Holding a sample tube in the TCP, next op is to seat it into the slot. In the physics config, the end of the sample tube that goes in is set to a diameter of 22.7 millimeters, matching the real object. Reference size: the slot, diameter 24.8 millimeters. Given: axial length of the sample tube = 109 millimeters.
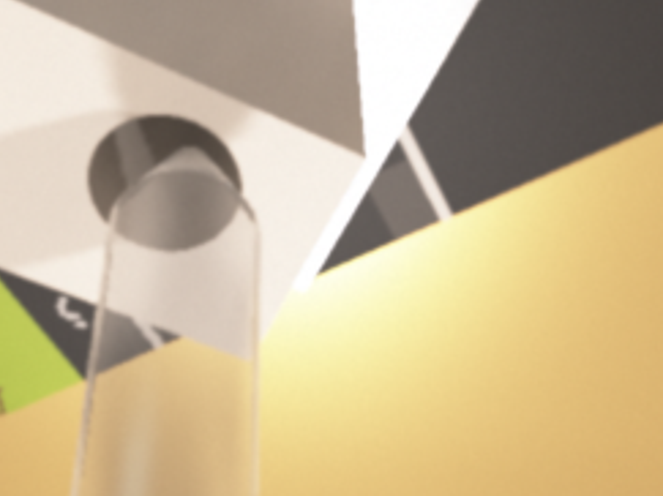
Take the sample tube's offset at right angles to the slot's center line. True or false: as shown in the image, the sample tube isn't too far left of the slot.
True

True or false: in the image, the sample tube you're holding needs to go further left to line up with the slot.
True

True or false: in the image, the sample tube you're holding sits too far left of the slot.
False

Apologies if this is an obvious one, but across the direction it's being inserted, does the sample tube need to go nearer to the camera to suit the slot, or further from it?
further
